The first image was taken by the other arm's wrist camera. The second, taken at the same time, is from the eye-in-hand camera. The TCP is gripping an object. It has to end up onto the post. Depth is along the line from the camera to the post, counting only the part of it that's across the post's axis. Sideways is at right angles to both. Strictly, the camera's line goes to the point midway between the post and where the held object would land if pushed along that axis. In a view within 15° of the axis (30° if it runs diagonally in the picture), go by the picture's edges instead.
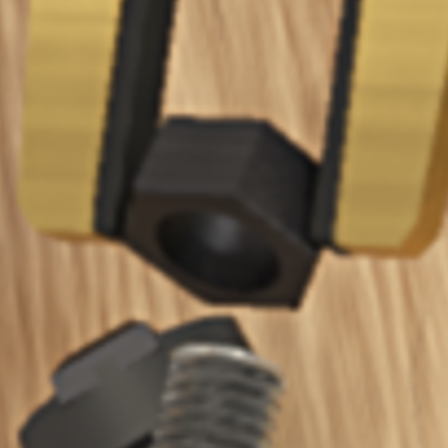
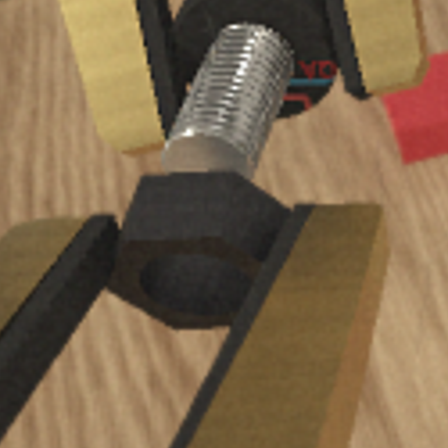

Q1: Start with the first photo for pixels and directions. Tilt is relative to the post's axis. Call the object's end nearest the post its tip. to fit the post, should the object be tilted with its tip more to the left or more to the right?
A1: right

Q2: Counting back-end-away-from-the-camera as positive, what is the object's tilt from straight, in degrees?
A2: 14 degrees

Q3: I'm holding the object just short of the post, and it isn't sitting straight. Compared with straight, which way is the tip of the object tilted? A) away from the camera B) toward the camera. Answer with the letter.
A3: B
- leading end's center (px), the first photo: [218, 252]
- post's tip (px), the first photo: [230, 365]
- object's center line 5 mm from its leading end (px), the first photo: [241, 198]
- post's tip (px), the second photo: [206, 167]
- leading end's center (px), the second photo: [211, 217]
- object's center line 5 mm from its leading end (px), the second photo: [201, 266]
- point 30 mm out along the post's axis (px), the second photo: [103, 411]
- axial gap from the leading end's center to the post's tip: 8 mm
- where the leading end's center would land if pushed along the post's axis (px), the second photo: [234, 160]
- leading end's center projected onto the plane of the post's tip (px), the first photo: [192, 359]

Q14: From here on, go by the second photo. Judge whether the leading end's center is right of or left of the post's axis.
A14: right

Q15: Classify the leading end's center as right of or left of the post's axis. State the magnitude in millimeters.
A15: right, 2 mm

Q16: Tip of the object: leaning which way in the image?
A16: Left
